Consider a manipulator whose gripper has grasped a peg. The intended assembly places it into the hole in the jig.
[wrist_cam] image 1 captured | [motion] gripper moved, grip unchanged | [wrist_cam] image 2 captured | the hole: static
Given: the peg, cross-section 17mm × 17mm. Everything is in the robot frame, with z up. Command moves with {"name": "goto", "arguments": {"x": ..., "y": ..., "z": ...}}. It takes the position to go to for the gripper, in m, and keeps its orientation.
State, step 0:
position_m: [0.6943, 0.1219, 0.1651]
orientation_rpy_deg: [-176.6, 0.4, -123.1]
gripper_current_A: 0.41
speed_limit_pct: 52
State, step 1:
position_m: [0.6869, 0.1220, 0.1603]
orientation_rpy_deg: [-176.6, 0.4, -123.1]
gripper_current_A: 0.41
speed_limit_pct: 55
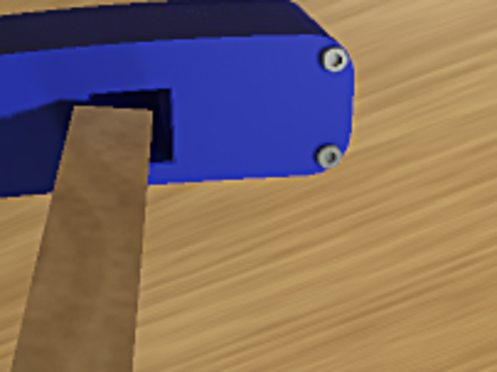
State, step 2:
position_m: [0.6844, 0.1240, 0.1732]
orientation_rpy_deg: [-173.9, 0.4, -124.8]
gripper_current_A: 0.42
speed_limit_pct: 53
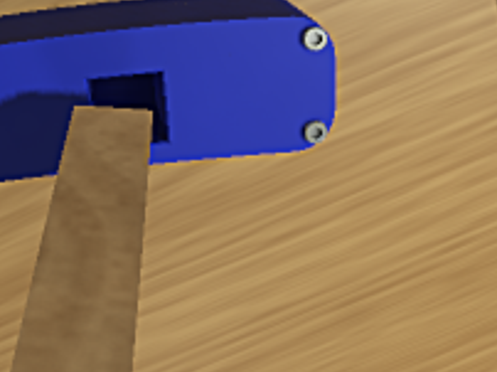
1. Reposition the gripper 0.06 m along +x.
{"name": "goto", "arguments": {"x": 0.7444, "y": 0.1240, "z": 0.1732}}
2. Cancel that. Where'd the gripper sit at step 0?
[0.6943, 0.1219, 0.1651]
